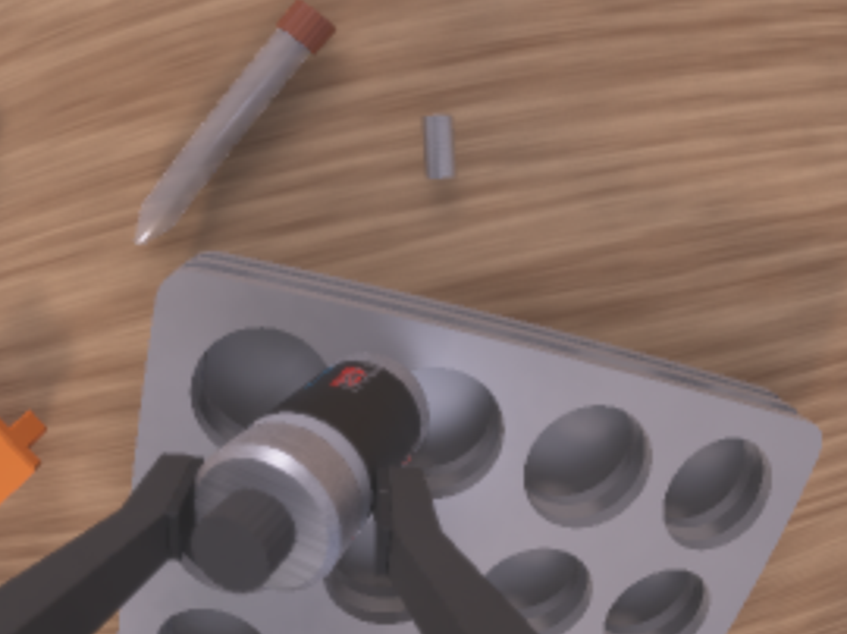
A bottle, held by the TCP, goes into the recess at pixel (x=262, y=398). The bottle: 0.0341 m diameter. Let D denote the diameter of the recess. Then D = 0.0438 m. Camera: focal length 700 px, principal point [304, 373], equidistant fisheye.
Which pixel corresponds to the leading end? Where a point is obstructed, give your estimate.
[373, 407]

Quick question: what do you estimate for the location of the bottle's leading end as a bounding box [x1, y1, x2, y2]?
[325, 357, 423, 456]

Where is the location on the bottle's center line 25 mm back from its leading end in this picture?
[341, 441]

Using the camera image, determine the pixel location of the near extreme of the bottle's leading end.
[382, 359]

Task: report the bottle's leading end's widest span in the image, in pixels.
105

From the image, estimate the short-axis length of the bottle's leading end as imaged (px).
92

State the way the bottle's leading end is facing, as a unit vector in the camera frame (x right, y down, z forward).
[0.41, -0.29, 0.86]

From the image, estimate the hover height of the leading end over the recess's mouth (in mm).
6.3

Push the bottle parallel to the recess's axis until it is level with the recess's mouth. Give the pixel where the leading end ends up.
[373, 399]

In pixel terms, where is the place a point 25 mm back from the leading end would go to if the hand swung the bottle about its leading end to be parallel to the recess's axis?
[374, 445]

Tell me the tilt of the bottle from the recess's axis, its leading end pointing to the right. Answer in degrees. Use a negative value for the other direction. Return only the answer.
20

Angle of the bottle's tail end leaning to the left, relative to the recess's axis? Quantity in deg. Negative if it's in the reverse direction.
20

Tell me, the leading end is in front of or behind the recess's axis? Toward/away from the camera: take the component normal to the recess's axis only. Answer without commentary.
In front
